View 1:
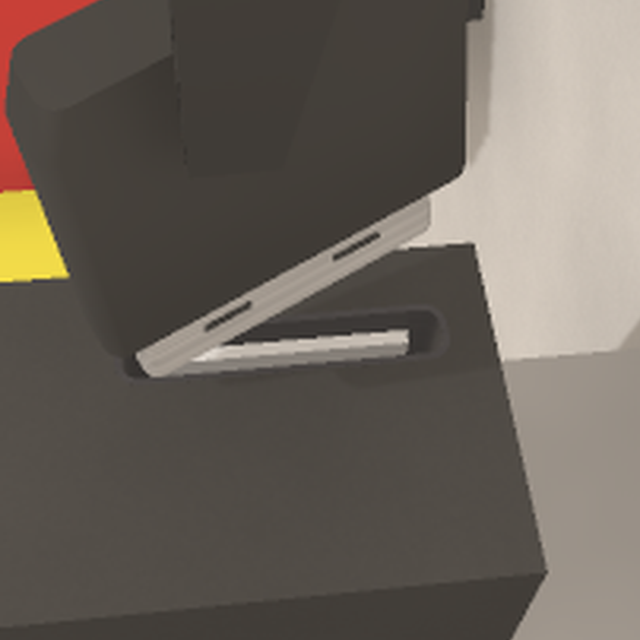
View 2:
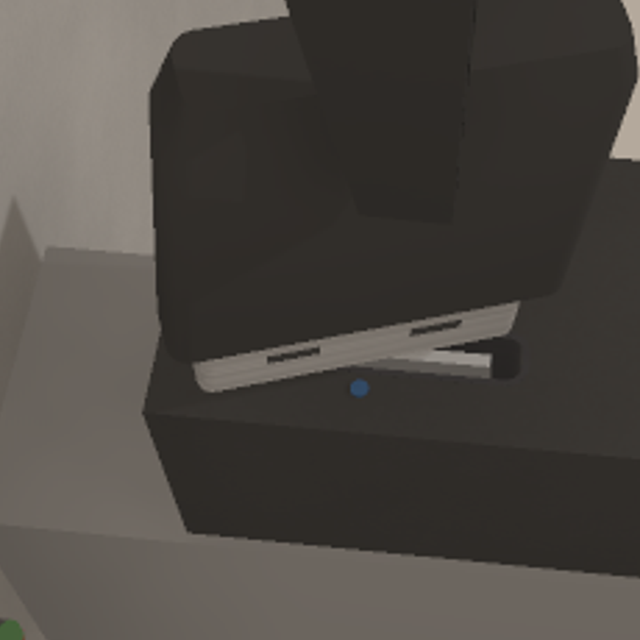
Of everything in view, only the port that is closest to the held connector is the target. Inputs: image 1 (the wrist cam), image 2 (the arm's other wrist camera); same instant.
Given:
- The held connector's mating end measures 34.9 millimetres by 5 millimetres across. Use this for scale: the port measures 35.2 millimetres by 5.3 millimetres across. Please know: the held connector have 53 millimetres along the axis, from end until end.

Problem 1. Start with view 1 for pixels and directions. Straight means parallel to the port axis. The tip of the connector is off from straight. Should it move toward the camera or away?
toward
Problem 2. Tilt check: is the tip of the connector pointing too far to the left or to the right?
right
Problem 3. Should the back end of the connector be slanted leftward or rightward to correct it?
It should be slanted rightward.
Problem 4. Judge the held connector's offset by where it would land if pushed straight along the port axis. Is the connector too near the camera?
No
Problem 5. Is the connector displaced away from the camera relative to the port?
Yes
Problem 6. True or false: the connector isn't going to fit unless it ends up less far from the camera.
True
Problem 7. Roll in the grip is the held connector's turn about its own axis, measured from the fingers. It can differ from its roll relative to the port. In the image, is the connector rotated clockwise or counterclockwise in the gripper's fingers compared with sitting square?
counterclockwise
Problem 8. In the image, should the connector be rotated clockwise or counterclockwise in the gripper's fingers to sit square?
clockwise
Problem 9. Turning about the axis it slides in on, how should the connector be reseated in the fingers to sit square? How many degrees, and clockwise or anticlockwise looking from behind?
22.3 degrees clockwise
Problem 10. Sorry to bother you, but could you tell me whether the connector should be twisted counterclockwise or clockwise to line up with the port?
Clockwise
